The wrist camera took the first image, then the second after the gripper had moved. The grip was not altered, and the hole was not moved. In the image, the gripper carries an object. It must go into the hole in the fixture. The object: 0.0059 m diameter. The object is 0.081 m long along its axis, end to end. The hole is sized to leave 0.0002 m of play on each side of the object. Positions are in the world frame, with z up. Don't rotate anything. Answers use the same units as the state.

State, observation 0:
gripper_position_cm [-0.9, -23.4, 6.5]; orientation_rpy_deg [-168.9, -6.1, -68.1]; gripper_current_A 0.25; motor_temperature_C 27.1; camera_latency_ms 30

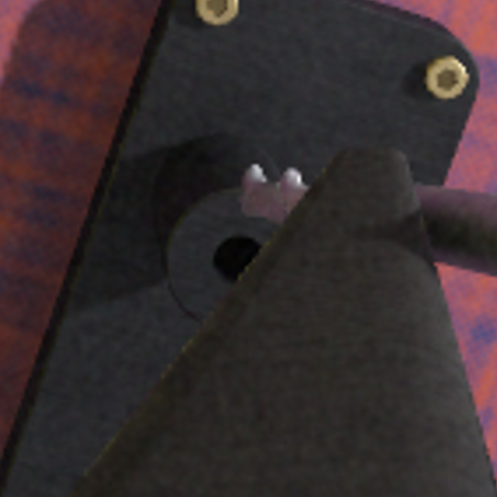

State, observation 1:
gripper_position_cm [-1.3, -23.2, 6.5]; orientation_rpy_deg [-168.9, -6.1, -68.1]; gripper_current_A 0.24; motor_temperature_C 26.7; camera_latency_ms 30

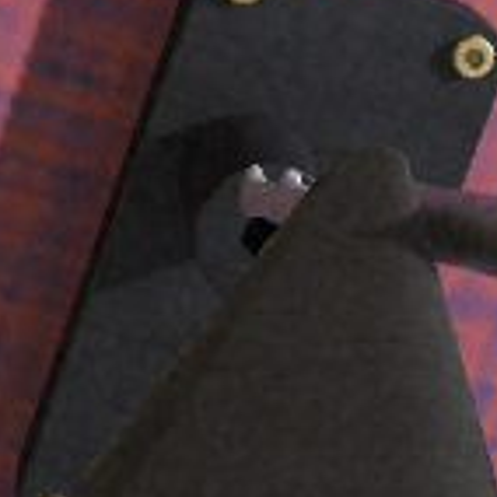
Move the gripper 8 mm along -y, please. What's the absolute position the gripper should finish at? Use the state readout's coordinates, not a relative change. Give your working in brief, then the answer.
Now at [-1.3, -23.2, 6.5]
Move by [0.0, -0.8, 0.0]
x: -1.3 + 0.0 = -1.3
y: -23.2 - 0.8 = -24.0
z: 6.5 + 0.0 = 6.5
So: [-1.3, -24.0, 6.5]
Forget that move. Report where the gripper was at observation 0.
[-0.9, -23.4, 6.5]
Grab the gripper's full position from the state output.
[-1.3, -23.2, 6.5]
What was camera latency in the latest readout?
30 ms
